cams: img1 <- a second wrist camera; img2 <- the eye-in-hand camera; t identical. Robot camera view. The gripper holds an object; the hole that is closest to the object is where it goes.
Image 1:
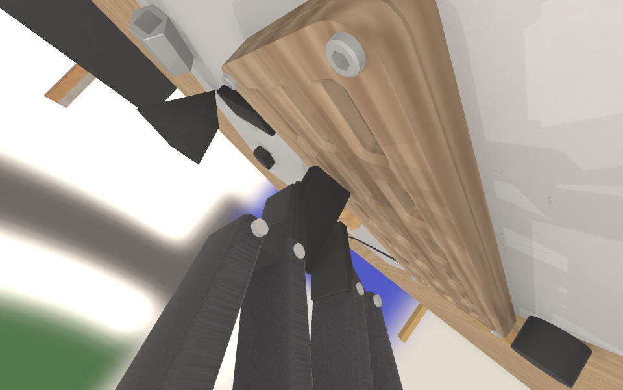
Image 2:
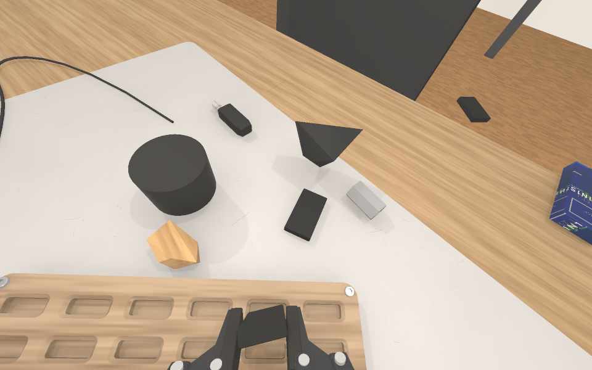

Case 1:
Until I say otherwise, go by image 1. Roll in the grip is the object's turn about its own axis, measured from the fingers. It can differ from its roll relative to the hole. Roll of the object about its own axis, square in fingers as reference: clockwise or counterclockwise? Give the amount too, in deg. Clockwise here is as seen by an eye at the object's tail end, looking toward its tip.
10.1 degrees counterclockwise

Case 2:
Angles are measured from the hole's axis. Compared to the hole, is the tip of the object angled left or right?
Left.

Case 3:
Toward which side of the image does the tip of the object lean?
Left

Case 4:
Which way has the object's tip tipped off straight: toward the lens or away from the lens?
Away from the lens, by 9.2°.

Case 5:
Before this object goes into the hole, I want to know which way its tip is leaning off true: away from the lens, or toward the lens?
Away from the lens

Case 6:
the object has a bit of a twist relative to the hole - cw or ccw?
ccw

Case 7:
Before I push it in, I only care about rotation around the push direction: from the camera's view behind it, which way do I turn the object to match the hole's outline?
Clockwise
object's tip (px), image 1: (330, 180)
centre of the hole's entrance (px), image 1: (328, 175)
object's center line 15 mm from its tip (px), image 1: (315, 209)
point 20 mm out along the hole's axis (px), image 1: (301, 209)
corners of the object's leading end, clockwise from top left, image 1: (308, 166), (317, 165), (352, 194), (342, 194)
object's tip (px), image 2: (266, 314)
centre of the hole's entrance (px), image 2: (267, 309)
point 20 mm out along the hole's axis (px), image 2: (268, 307)
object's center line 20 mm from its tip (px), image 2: (264, 322)
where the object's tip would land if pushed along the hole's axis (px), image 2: (266, 315)
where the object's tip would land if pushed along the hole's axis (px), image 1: (332, 177)

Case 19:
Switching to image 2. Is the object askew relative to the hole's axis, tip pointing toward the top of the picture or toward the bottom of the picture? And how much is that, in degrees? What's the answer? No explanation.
12.8 degrees up
